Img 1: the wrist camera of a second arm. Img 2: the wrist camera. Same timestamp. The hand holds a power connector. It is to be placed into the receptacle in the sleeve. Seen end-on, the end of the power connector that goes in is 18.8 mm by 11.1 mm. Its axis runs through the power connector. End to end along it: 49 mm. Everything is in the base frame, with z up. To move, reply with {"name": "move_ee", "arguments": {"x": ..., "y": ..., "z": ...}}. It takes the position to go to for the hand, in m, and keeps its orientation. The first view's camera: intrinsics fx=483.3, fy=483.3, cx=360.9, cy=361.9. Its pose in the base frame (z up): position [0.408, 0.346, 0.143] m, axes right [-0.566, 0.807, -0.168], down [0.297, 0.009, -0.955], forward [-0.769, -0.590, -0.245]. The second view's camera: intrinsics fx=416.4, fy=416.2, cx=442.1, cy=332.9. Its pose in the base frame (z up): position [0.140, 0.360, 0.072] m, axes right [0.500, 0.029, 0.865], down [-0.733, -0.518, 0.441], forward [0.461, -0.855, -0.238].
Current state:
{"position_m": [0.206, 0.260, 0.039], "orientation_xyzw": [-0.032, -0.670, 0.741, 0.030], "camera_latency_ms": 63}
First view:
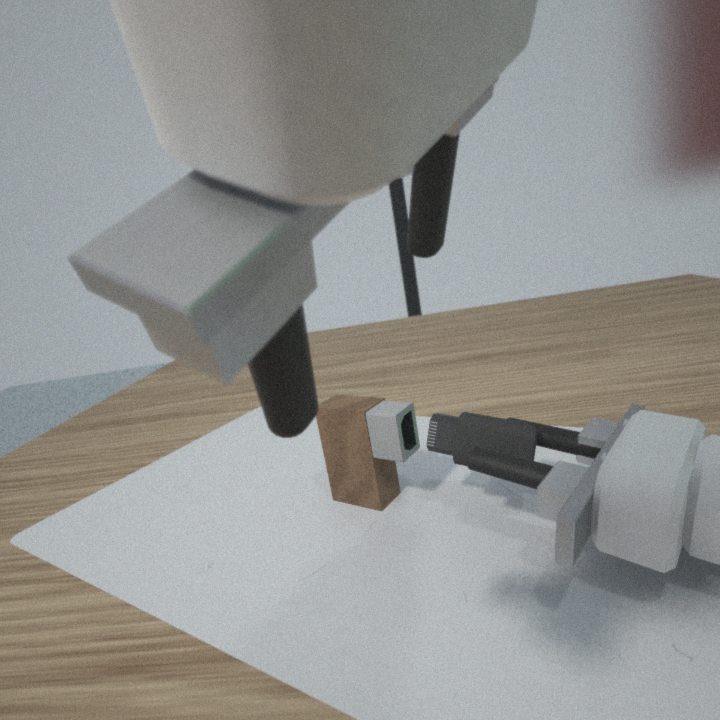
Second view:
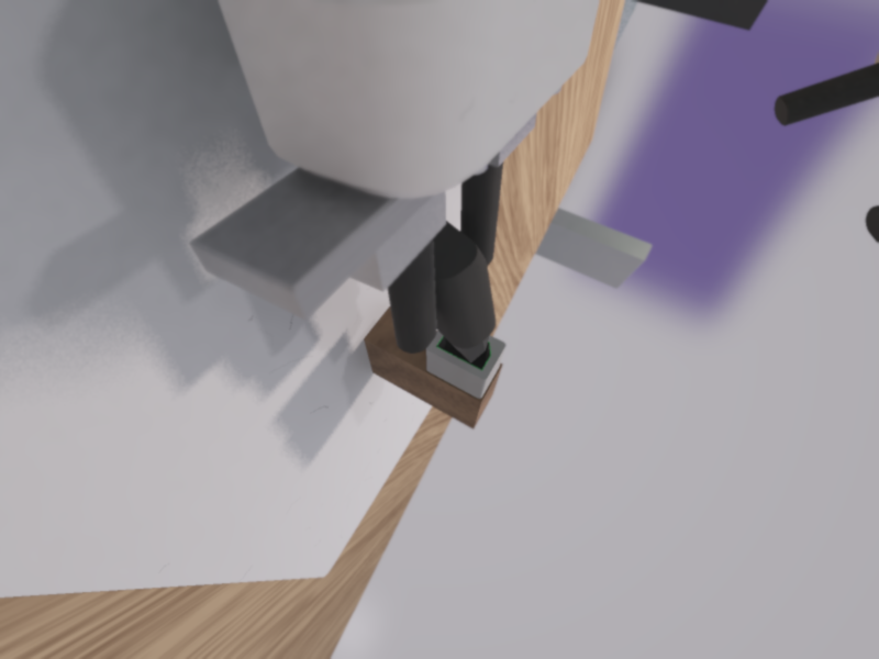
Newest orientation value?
[-0.032, -0.670, 0.741, 0.030]
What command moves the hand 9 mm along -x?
{"name": "move_ee", "arguments": {"x": 0.197, "y": 0.260, "z": 0.039}}
